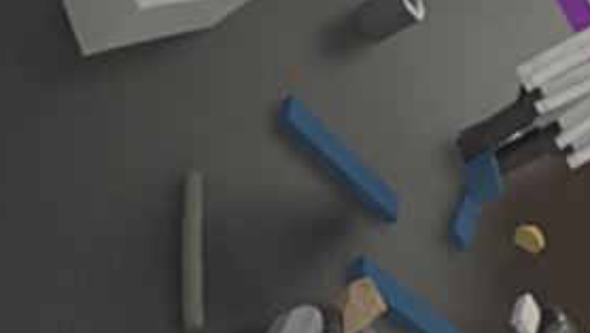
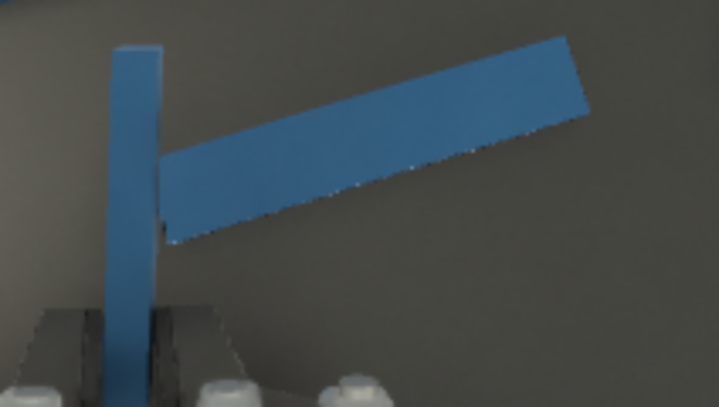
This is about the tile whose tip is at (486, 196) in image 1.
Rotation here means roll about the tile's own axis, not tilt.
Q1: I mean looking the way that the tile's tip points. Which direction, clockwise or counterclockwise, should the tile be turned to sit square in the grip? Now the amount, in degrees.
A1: clockwise, 5°
